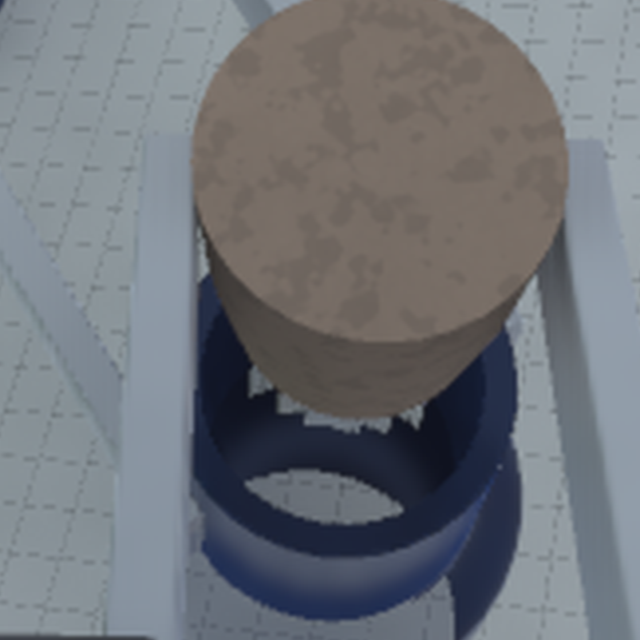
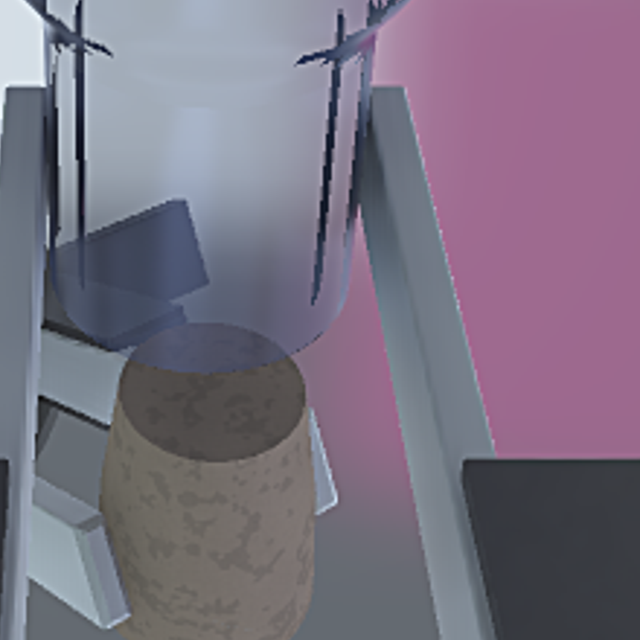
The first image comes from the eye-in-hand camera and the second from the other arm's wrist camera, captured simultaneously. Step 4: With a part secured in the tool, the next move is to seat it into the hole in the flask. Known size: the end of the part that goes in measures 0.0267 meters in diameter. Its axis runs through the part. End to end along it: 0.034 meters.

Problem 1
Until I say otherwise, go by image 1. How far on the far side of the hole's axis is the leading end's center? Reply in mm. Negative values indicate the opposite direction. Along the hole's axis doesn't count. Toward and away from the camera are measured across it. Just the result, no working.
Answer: 3
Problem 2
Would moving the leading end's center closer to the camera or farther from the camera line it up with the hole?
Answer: closer
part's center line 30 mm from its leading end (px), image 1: [377, 175]
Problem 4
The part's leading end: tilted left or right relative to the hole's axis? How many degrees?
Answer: 0 degrees
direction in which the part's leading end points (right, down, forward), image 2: [0.00, -0.84, -0.54]
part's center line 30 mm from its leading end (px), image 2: [204, 555]
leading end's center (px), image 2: [212, 389]
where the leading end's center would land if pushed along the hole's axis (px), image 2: [217, 277]
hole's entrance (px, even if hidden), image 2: [199, 265]
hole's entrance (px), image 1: [342, 379]
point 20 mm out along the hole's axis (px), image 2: [194, 391]
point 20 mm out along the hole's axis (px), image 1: [352, 317]
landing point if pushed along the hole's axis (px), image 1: [348, 353]
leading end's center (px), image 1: [357, 296]
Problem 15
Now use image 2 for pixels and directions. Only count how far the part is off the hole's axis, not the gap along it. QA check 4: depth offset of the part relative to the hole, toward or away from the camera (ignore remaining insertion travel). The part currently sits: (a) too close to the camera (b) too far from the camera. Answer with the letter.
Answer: a
